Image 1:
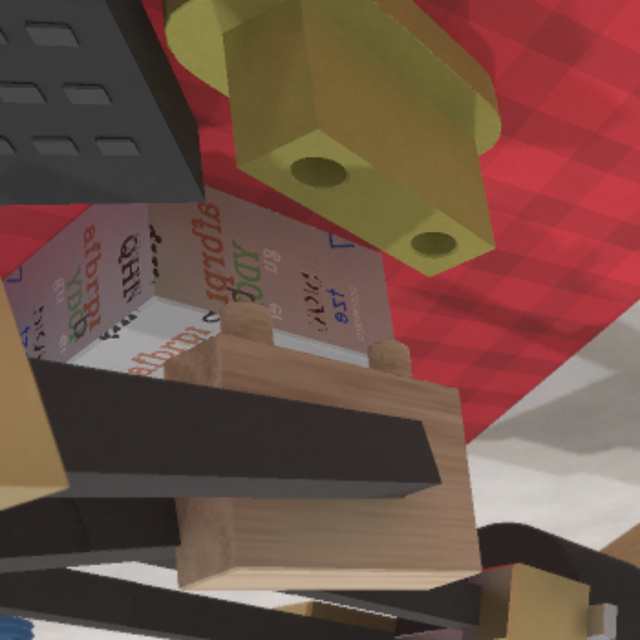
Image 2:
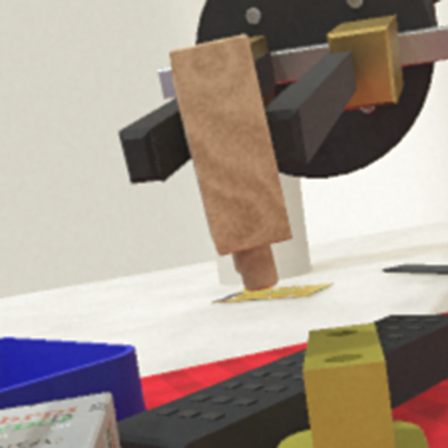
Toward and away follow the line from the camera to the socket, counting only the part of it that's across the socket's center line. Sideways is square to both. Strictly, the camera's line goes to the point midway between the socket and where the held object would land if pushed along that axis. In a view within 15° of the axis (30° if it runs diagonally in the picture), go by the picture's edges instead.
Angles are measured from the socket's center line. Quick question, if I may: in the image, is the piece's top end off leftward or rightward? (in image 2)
It is off 5° leftward.

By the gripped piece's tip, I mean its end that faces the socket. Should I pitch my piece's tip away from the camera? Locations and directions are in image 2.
No.

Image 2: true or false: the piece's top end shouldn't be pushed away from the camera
false

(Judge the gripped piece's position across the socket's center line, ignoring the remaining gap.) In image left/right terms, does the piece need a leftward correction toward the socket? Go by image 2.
No

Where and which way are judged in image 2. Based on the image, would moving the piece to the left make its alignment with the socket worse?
Yes

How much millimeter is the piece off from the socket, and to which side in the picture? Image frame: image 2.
16.0 mm to the left
